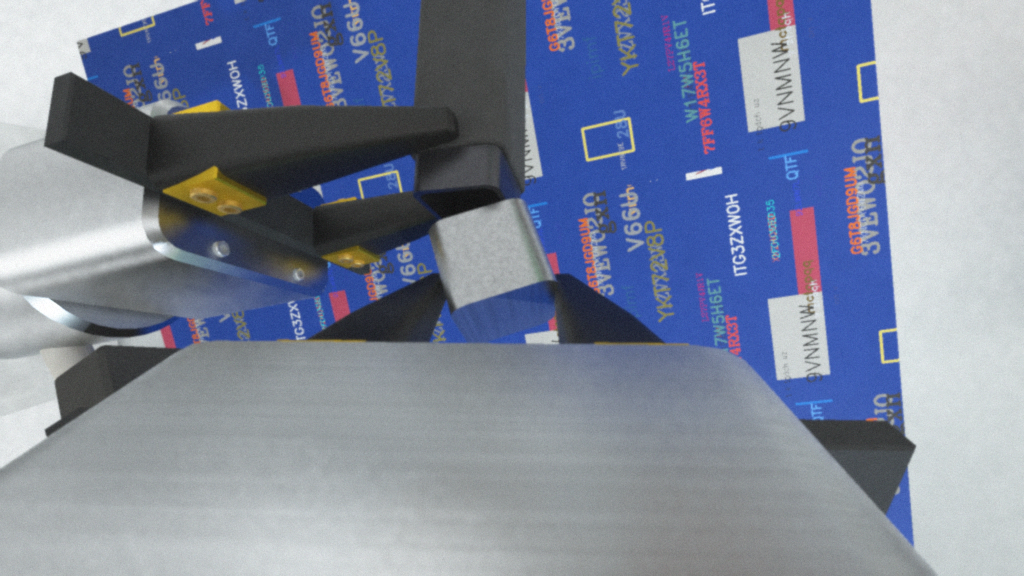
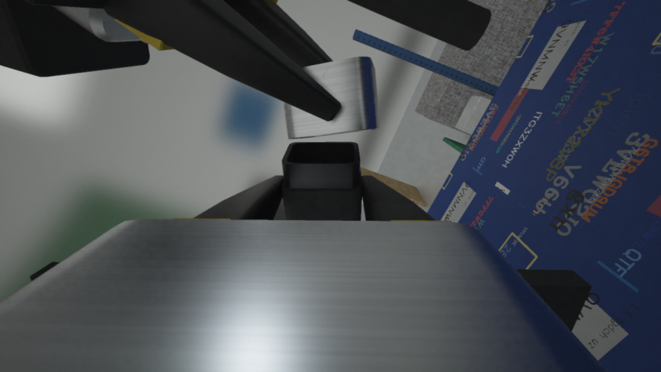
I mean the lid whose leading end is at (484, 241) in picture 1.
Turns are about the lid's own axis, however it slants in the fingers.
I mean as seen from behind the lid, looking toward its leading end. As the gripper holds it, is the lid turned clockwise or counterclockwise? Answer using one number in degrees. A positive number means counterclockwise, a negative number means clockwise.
2
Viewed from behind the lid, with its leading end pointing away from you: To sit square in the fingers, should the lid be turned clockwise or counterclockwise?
clockwise
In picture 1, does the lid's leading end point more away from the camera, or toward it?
away
